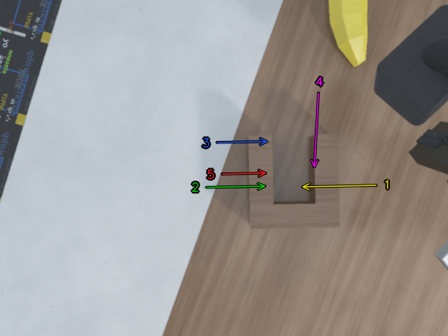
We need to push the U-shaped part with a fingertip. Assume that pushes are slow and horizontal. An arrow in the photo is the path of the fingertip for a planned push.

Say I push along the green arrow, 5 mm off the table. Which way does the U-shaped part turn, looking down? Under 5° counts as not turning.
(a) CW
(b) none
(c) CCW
b
